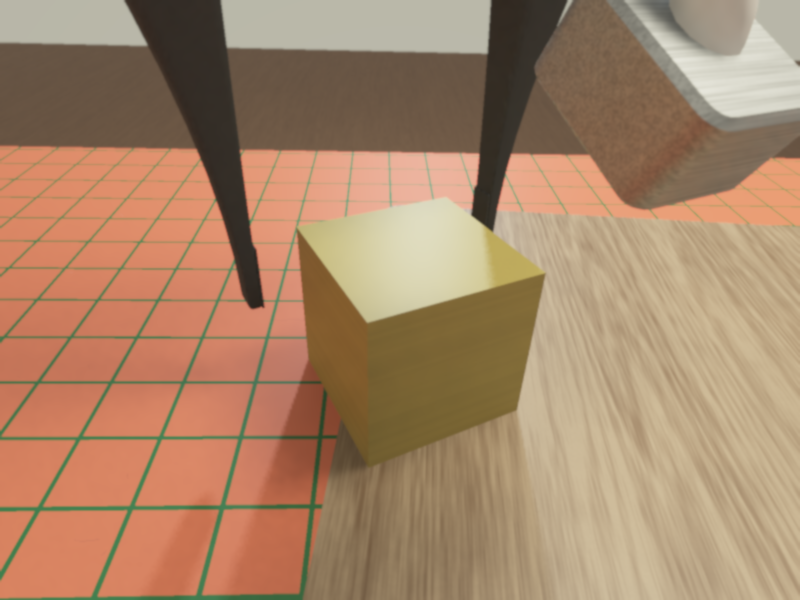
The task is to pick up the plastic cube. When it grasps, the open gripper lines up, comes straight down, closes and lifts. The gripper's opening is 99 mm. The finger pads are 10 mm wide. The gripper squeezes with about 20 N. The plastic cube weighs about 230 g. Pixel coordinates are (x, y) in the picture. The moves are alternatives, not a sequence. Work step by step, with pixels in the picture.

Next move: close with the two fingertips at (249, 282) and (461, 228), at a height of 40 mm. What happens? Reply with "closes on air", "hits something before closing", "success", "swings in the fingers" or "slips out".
Way in: clear.
Between the pads: nothing. They close 3 mm to the side of it.
Answer: closes on air

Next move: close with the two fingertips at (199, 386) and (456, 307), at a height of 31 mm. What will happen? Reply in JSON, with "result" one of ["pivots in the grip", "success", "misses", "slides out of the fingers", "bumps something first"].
Way in: a finger hits the plastic cube at (456, 227).
Answer: {"result": "bumps something first"}

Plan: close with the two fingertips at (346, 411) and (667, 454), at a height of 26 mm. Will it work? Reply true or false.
Way in: clear.
The fingers overlap it by 37 mm from their tips.
They only catch its edge, so the first finger pushes it aside.
Answer: false

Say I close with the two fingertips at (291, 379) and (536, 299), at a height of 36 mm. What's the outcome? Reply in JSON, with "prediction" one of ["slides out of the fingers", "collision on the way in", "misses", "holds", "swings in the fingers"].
Way in: clear.
The fingers overlap it by 27 mm from their tips.
Width at the pads: 63 mm
Once gripped, the pads press on it head-on.
Weight: about 230 g
Center of mass: (410, 321), 14 mm horizontally from the middle of where it's gripped
The pads can hold that.
Answer: {"prediction": "holds"}

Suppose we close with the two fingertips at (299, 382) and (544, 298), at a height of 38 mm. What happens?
Way in: clear.
The fingers overlap it by 25 mm from their tips.
Width at the pads: 63 mm
Once gripped, the pads press on it head-on.
Weight: about 230 g
Center of mass: (410, 321), 18 mm horizontally from the middle of where it's gripped
The pads can hold that.
Answer: It's held firmly, and lifts cleanly.
